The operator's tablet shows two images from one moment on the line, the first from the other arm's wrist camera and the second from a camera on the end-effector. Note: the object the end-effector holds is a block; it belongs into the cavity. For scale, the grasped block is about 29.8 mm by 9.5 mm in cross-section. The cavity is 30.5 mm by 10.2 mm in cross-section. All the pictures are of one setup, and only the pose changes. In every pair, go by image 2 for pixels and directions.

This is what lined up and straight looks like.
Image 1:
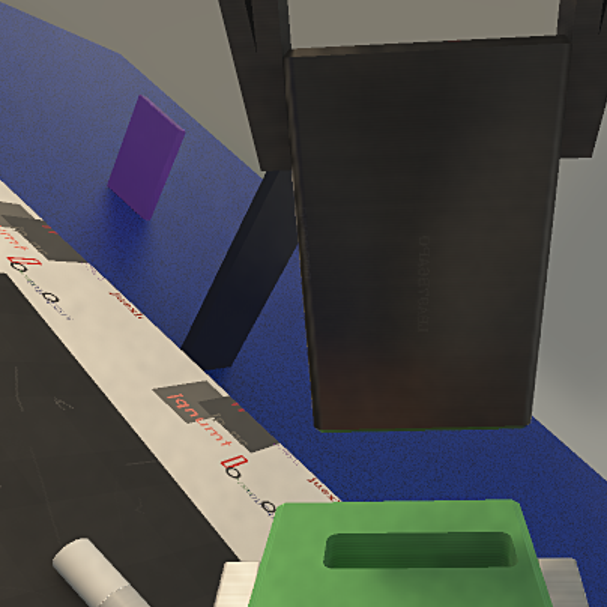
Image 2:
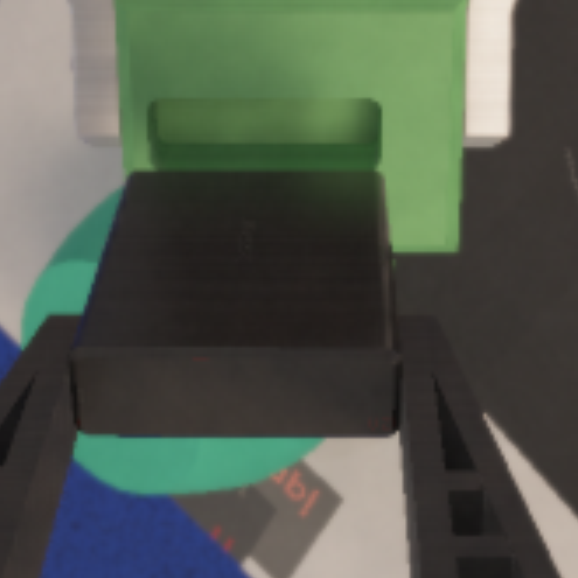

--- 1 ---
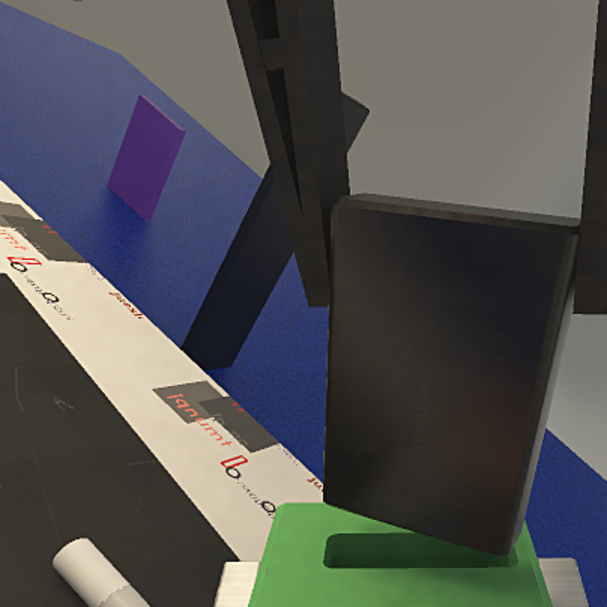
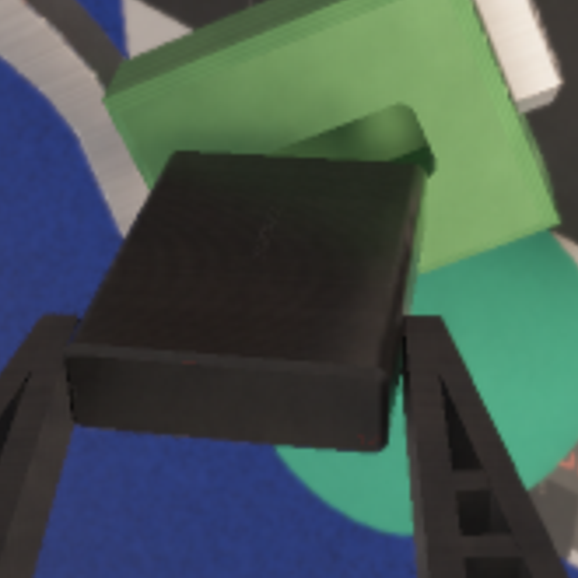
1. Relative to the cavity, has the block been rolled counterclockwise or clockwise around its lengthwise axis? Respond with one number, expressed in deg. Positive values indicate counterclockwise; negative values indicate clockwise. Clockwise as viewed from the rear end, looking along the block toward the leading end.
-24

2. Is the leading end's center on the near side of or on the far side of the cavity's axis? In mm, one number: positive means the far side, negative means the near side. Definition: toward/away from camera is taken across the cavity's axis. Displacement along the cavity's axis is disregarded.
-2

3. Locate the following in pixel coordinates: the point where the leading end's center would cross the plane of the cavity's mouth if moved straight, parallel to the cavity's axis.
x=301, y=166

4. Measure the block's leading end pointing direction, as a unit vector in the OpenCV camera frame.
[0.14, -0.46, 0.88]

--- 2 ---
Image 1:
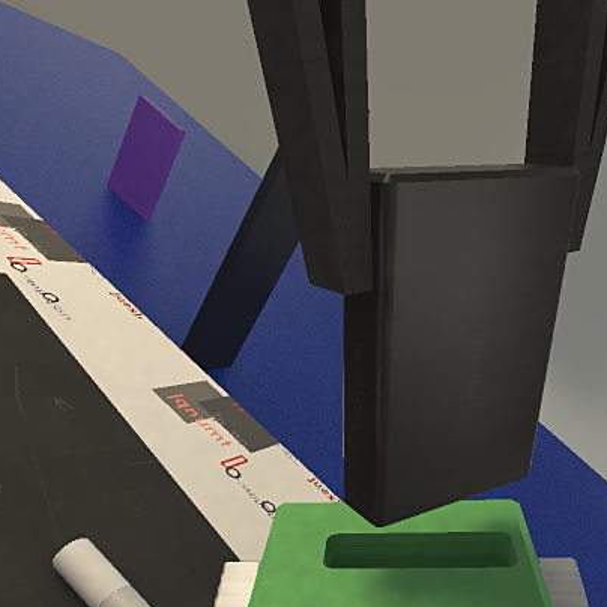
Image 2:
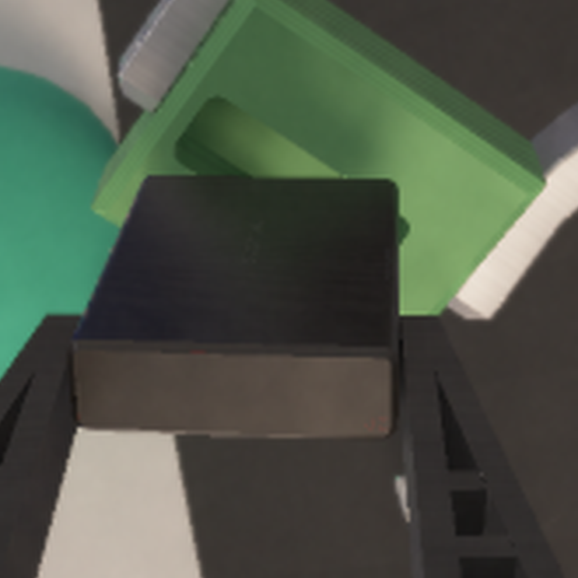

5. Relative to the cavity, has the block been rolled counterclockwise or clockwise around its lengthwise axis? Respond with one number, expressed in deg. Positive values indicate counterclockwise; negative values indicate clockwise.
36

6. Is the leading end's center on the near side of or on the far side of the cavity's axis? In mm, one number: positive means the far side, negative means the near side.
-2

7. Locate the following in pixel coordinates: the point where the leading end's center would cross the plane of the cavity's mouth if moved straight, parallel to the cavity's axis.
x=272, y=176

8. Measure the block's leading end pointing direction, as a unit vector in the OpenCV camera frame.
[0.04, -0.38, 0.92]

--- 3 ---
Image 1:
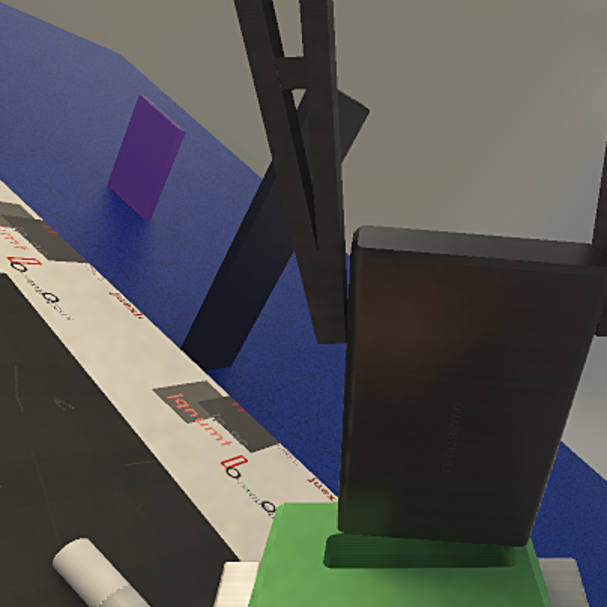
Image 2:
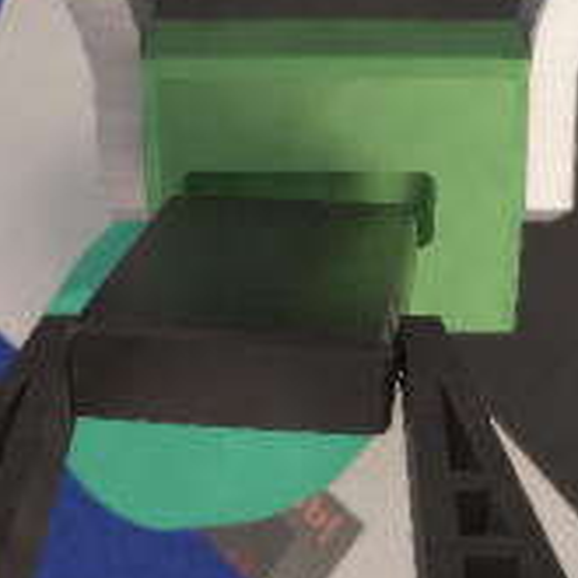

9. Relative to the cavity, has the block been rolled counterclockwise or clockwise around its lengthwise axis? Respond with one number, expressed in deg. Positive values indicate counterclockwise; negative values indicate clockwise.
0

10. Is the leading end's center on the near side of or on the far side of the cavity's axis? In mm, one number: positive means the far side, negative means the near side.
1

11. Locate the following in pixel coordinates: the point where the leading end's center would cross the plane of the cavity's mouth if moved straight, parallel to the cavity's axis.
x=290, y=221

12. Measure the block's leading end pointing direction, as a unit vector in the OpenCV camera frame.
[0.11, -0.29, 0.95]
